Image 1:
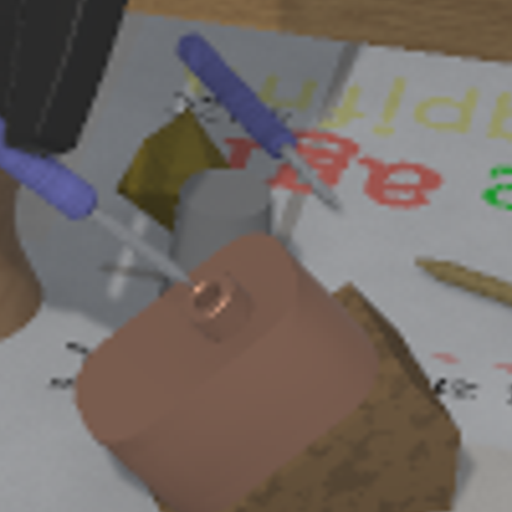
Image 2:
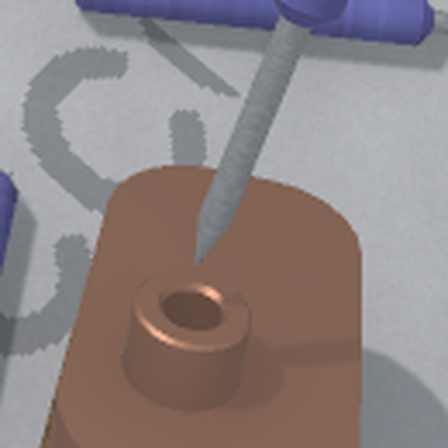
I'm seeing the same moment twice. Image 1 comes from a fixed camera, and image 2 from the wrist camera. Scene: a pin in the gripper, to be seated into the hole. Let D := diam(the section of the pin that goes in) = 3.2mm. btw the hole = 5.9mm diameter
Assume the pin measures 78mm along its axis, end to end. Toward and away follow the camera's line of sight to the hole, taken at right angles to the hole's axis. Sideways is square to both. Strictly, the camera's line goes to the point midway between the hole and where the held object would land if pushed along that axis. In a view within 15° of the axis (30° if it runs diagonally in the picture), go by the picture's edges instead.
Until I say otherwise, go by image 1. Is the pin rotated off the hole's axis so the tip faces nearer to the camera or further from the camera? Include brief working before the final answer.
Tip at (191, 284)
30 mm back along its center line: (76, 199)
If it were straight, that would be at (101, 196)
The difference has a component of 19.5 px further from the camera
At about 3.11 px/mm, that's 19.5 / 3.11 = 6.3 mm
Its rear end leans asin(6.3 / 30) = 12° that way, so its tip points nearer to the camera
=> Nearer

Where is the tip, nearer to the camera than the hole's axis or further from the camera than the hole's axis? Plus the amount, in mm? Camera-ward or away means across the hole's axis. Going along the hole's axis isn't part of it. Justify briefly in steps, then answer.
Image 1: tip at (191, 284), hole at (205, 294)
Image 2: tip at (196, 262), hole at (193, 306)
Let g be the gap along the axis, d the offset away from image 1's camera, and s the offset downward in image 1
s ≈ 0.6 mm
In image 1 it looks 3.4 mm out along the axis: 0.78 g + 0.62 d = 3.4
In image 2 it looks -0.5 mm across the axis (right is positive): 0.98 d - 0.21 s = -0.5
Solving: g = 4.7 mm, d = -0.4 mm
=> 0.4 mm nearer
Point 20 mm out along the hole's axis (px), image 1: (147, 237)
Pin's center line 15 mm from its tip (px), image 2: (252, 126)
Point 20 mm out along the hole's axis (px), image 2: (228, 131)
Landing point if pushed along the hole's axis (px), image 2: (189, 301)
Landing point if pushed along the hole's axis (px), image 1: (204, 297)

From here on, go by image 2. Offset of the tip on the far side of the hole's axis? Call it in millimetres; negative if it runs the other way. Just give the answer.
0.5

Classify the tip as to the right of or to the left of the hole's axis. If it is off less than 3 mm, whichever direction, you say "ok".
ok
